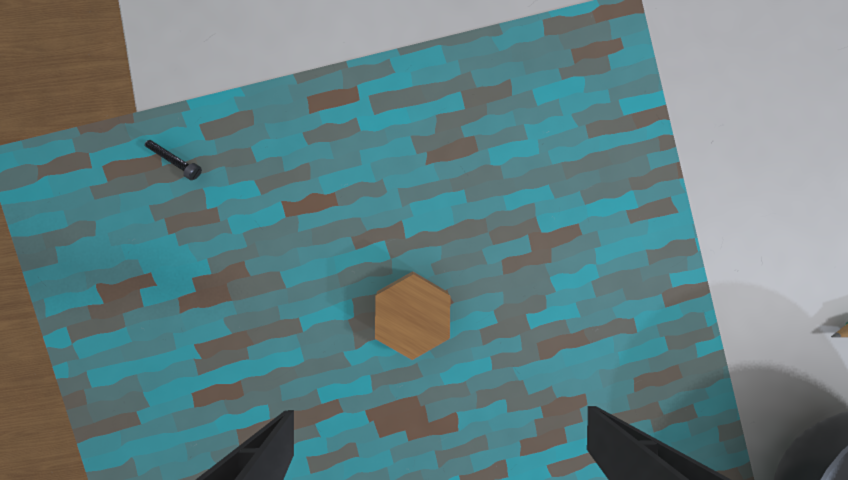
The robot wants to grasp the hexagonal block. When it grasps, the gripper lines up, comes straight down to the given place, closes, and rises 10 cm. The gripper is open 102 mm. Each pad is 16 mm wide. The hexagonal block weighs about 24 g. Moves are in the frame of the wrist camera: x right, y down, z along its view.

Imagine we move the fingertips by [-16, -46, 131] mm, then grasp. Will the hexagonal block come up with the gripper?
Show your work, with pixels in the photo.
Open fingertips: [337, 267] and [483, 268]
Their height above the table: 7 mm
Way in: clear.
The fingers overlap it by 11 mm from their tips.
They only catch its edge, so the first finger pushes it aside.
Answer: No
